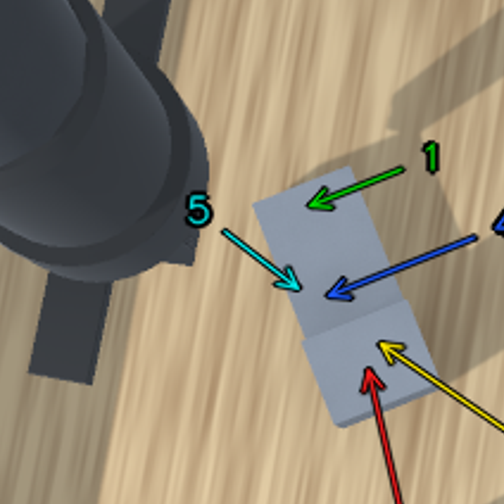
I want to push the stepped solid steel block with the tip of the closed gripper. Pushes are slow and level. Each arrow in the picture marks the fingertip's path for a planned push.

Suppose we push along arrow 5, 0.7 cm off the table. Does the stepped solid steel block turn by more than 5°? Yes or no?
Yes
